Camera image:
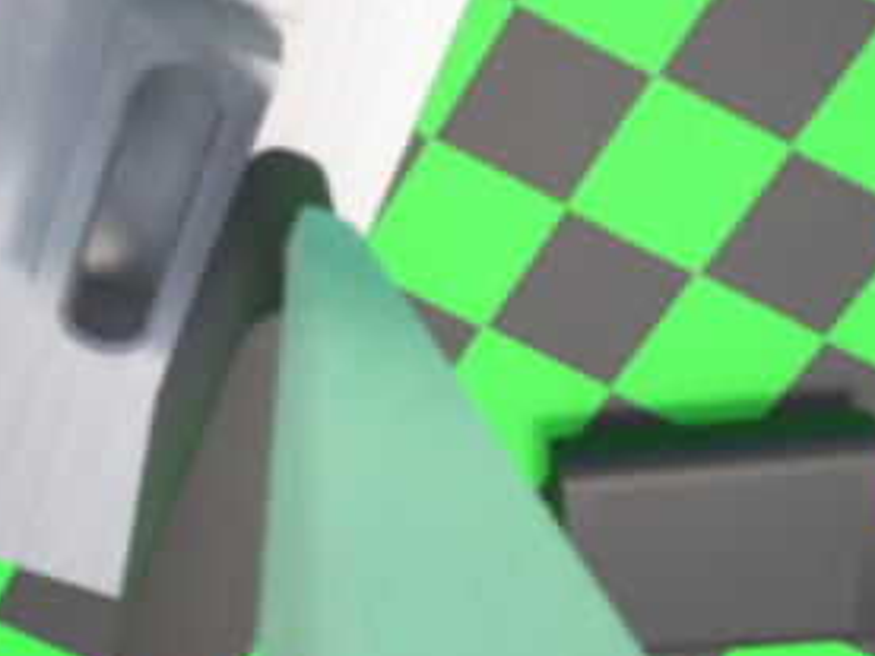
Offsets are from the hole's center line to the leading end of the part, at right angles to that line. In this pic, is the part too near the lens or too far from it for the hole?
Too far
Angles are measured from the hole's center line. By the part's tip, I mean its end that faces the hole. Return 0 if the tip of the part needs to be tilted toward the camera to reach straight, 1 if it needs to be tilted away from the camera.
0
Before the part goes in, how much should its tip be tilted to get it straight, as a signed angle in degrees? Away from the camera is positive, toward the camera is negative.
-5.0°
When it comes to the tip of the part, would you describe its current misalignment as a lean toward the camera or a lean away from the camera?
Away
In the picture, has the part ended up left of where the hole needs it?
No
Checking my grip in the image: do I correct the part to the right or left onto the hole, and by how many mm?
Left, 15 mm
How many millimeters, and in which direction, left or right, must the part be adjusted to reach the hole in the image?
15 mm, left
